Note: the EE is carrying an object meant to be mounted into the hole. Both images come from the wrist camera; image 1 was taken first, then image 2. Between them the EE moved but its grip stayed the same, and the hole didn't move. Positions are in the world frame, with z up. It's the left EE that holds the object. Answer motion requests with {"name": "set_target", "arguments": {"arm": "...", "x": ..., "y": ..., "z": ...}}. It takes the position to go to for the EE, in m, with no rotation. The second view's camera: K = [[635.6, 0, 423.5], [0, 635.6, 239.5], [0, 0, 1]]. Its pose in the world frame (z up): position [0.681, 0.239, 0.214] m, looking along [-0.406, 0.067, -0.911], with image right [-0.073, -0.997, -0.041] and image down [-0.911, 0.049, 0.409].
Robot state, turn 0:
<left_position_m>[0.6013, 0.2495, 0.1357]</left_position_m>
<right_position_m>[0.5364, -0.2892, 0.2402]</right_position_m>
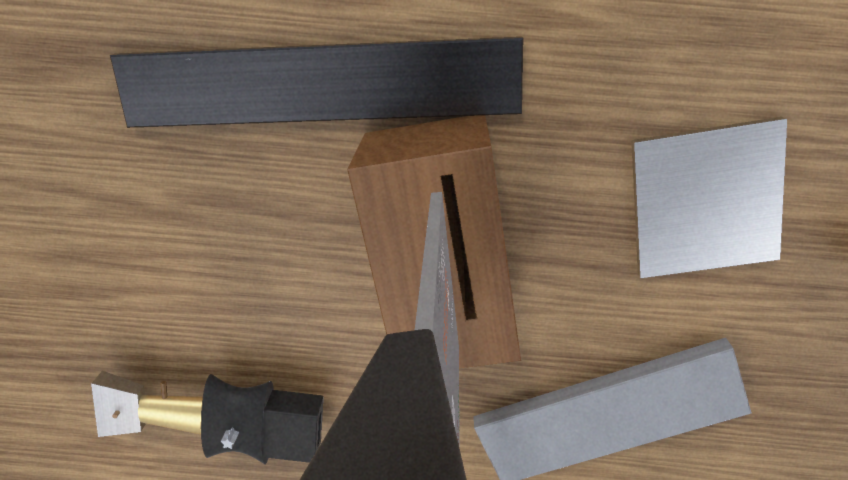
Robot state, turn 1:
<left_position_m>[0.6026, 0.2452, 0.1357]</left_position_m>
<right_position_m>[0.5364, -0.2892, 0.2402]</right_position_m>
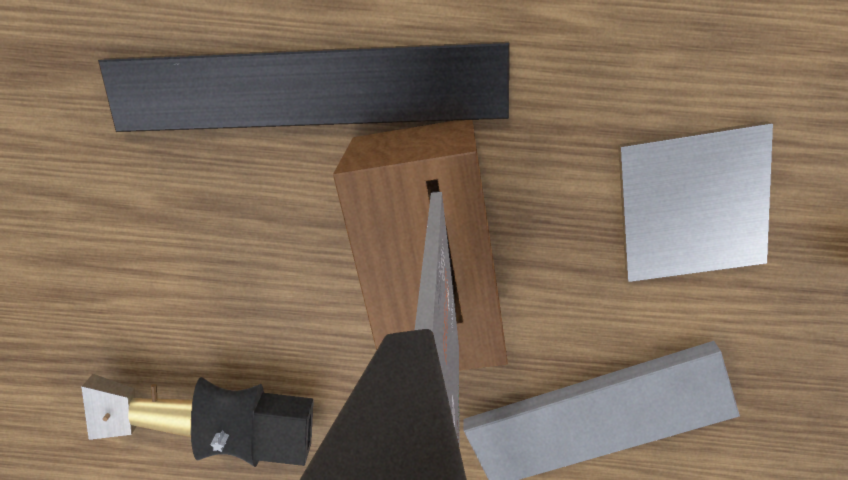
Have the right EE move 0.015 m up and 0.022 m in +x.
{"name": "set_target", "arguments": {"arm": "right", "x": 0.5584, "y": -0.2892, "z": 0.2552}}

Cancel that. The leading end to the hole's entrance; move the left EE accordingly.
{"name": "set_target", "arguments": {"arm": "left", "x": 0.6026, "y": 0.2454, "z": 0.1249}}
